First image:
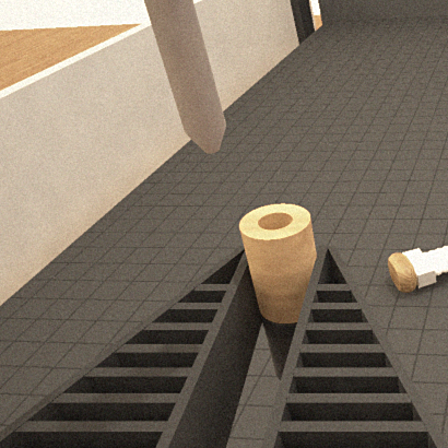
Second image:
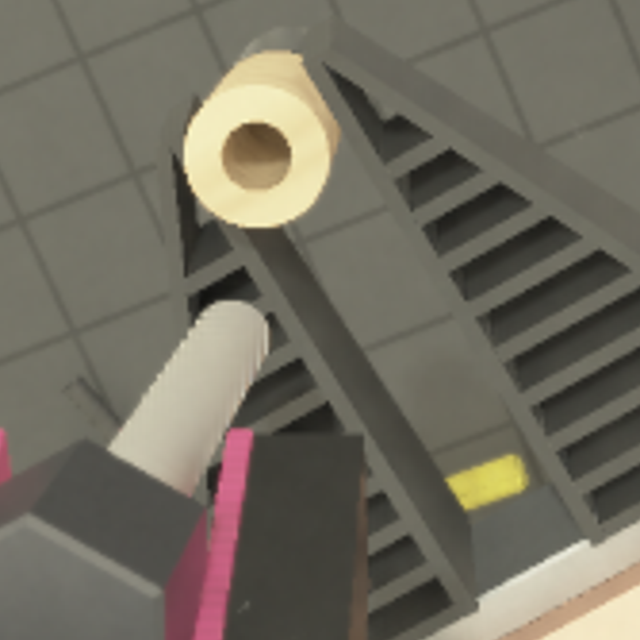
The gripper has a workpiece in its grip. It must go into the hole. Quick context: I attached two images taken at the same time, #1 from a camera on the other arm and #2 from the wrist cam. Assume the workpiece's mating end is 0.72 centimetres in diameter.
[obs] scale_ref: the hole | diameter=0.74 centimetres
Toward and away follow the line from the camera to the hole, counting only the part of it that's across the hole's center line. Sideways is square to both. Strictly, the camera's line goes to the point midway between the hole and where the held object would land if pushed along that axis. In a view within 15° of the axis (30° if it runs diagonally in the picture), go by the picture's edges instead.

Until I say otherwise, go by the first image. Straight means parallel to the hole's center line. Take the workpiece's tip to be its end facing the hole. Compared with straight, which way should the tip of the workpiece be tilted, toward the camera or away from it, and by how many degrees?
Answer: Away from the camera, 3°
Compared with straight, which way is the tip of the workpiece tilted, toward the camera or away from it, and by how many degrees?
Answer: Toward the camera, 3°
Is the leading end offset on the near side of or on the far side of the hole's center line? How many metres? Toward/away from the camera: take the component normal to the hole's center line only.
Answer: Near side, 0.0079 m
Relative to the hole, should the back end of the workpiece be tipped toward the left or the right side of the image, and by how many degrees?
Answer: Toward the right side, 2 degrees
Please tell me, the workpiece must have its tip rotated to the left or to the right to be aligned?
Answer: To the left.
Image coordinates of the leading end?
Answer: [212, 150]
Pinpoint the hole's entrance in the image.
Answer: [275, 221]
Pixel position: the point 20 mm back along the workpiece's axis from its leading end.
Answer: [178, 34]
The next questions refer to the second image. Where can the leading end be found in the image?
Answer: [240, 324]
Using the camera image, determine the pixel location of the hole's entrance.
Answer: [256, 156]
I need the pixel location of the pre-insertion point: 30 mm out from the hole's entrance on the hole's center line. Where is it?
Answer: [220, 225]
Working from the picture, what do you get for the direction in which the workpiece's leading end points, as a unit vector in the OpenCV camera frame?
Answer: [0.04, -0.15, 0.99]
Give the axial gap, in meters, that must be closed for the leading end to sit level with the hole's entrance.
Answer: 0.0211 m
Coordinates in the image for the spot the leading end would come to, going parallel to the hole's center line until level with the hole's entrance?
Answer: [263, 267]
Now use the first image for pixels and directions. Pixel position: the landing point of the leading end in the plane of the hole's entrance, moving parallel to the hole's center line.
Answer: [236, 247]
